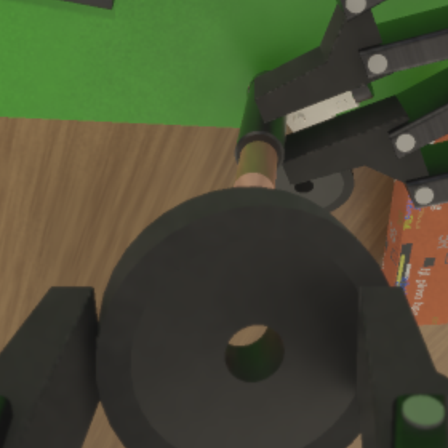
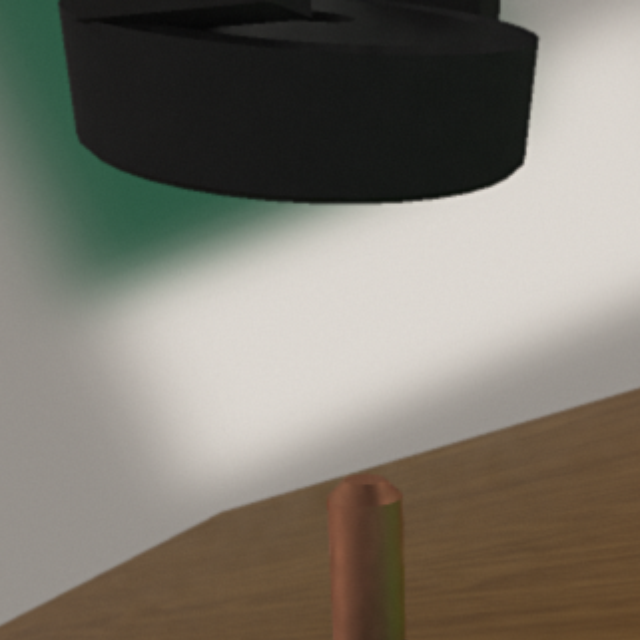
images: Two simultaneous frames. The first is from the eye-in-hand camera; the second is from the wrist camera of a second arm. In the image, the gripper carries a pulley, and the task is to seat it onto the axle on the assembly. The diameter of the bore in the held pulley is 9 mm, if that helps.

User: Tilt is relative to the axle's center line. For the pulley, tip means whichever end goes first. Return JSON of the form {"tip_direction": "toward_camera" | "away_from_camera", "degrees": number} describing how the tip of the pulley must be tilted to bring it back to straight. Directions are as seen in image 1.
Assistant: {"tip_direction": "toward_camera", "degrees": 13}

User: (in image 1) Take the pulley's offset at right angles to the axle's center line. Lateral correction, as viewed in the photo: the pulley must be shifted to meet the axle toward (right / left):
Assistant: Left

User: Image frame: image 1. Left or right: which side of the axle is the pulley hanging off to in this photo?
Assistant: right

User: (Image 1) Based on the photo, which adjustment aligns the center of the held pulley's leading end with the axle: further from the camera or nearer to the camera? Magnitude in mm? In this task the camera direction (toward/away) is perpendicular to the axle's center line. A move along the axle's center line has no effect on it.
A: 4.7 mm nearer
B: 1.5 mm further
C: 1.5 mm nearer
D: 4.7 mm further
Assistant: A
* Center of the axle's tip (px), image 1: (252, 195)
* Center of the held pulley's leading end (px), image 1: (242, 319)
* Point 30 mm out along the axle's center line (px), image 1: (240, 273)
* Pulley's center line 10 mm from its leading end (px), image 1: (252, 347)
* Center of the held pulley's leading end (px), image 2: (310, 143)
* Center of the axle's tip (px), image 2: (364, 479)
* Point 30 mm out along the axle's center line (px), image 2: (355, 206)
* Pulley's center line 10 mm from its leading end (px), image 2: (309, 39)
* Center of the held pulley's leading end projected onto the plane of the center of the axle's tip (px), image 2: (324, 476)
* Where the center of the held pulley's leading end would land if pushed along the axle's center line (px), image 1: (256, 216)

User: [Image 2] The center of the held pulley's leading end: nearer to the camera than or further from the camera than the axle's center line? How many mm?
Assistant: 1.8 mm further

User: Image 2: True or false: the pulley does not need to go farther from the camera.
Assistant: True
